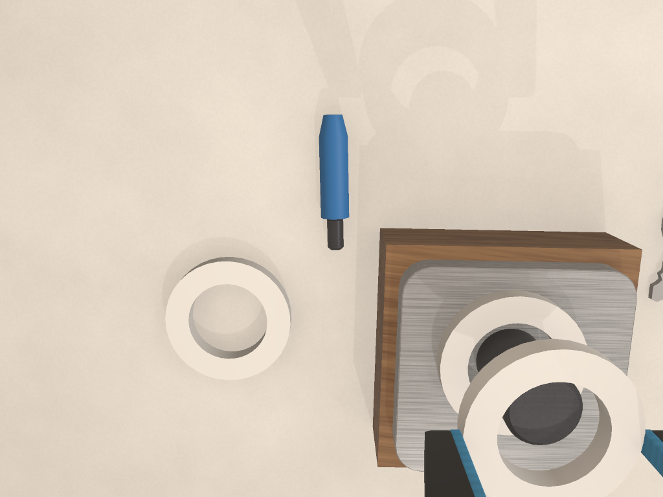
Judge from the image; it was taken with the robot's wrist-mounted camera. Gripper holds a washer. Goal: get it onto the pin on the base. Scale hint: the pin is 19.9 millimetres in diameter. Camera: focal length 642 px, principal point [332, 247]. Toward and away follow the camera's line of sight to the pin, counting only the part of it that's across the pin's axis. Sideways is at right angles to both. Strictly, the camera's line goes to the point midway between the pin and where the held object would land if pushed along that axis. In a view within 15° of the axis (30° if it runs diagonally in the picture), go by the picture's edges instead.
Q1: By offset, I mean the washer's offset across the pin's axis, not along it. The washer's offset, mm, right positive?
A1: -1.3 mm
